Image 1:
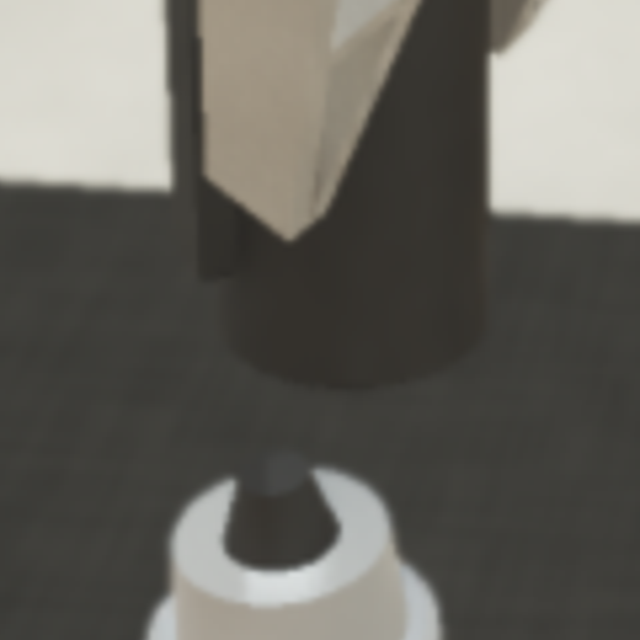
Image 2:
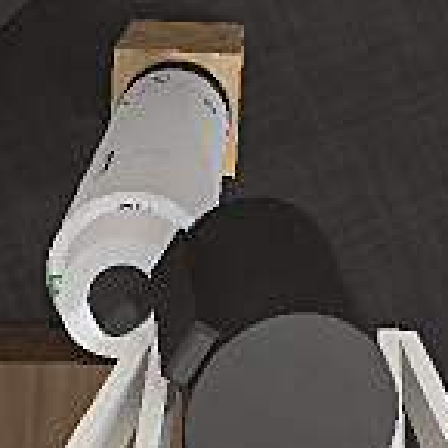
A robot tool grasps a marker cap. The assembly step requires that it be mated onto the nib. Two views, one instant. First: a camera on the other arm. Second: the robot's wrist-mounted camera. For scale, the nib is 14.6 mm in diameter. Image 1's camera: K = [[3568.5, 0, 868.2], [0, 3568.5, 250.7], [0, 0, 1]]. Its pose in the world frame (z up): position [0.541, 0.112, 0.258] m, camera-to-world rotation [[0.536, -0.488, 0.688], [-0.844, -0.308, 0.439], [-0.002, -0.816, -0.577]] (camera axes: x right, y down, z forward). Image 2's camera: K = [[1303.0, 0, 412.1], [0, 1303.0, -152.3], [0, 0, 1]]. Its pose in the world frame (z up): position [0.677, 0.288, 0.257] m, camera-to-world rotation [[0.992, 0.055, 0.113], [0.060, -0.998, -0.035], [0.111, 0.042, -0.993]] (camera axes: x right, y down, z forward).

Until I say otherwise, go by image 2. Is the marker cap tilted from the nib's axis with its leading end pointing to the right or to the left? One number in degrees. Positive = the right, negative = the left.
-7
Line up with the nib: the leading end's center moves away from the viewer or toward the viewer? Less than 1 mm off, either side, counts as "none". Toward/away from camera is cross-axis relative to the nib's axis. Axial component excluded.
away
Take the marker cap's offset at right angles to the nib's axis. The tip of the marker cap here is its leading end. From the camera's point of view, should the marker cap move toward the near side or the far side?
Toward the far side.
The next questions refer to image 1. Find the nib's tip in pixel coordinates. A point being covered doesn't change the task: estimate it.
[273, 472]
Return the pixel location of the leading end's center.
[353, 321]
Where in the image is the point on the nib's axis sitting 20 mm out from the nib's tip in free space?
[239, 201]
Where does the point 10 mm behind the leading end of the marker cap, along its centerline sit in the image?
[351, 183]
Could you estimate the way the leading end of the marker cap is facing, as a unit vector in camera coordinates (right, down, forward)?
[-0.06, 0.87, 0.49]
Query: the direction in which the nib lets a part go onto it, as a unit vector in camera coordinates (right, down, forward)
[0.00, 0.82, 0.58]
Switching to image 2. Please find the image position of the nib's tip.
[116, 316]
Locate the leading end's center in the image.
[251, 277]
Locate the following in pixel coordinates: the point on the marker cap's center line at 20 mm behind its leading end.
[276, 360]
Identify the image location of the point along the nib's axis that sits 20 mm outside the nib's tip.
[90, 406]
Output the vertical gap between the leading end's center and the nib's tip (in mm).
1.2
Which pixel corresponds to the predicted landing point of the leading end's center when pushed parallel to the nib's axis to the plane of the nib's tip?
[251, 273]
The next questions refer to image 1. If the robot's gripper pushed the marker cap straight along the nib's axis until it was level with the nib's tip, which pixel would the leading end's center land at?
[354, 335]
